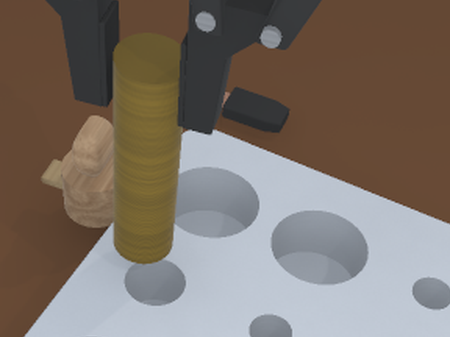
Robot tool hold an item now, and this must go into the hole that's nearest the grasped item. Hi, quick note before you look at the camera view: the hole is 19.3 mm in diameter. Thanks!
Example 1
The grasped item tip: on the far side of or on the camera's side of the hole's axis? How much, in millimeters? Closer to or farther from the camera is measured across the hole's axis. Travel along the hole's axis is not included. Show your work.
Tip at (143, 240), hole at (155, 281)
Gap along the axis ≈ 7.9 mm
Pushed straight in, it lands at (143, 257)
Its miss has a component of 23.8 px away from the camera
Scale that way ≈ 2.42 px/mm
Offset = 23.8 / 2.42 = 9.8 mm
=> 9.8 mm to the far side
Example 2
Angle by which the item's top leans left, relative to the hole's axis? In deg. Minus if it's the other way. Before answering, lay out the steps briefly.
Tip at (143, 240)
50 mm back along its center line: (148, 118)
If it were straight, that would be at (143, 113)
The difference has a component of 4.9 px right
At about 3.78 px/mm, that's 4.9 / 3.78 = 1.3 mm
Its top leans asin(1.3 / 50) = 1° that way, so its tip points left
=> -1
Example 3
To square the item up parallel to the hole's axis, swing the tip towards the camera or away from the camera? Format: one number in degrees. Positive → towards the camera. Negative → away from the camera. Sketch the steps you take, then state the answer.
Tip at (143, 240)
50 mm back along its center line: (148, 118)
If it were straight, that would be at (143, 113)
The difference has a component of 4.6 px towards the camera
At about 2.55 px/mm, that's 4.6 / 2.55 = 1.8 mm
Its top leans asin(1.8 / 50) = 2° that way, so its tip points away from the camera
=> 2
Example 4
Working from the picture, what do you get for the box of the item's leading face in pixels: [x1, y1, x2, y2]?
[113, 218, 172, 263]
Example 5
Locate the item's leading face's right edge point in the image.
(172, 242)
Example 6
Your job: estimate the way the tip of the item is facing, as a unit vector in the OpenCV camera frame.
[-0.13, 0.50, 0.86]
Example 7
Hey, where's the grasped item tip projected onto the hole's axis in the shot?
(155, 265)
